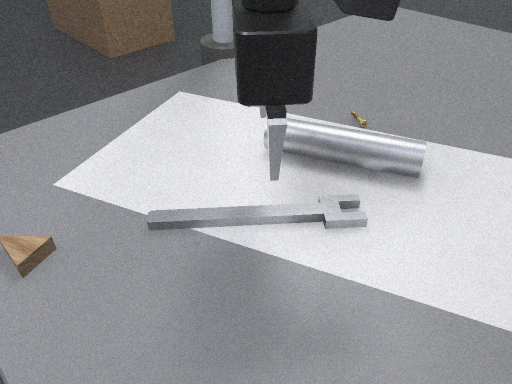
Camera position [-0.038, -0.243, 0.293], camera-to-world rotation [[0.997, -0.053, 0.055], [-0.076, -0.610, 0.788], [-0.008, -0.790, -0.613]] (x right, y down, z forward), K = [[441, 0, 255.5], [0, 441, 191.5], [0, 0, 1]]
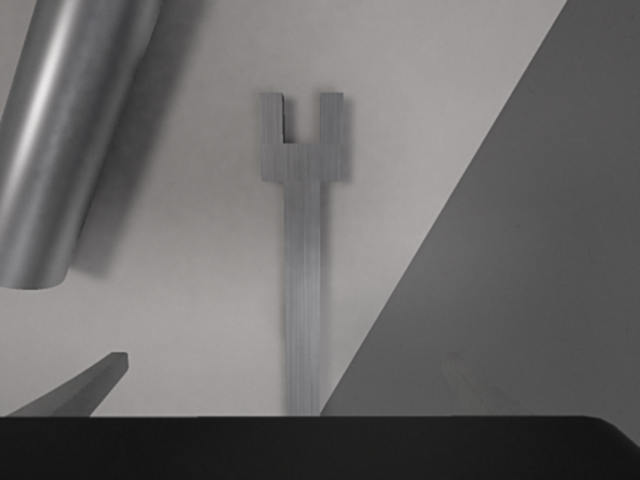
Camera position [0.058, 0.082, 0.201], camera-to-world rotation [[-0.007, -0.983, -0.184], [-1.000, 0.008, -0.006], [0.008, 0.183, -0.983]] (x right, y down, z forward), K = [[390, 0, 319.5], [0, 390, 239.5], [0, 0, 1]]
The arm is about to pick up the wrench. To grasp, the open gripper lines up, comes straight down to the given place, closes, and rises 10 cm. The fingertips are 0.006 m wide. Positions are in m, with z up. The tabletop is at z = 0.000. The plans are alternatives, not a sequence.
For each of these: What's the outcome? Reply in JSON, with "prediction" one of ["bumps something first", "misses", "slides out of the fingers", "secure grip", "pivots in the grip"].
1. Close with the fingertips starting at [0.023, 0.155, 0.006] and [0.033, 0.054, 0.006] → {"prediction": "secure grip"}
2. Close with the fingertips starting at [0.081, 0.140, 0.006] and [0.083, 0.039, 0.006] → {"prediction": "pivots in the grip"}
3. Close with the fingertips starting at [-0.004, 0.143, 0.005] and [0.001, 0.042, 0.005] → {"prediction": "secure grip"}
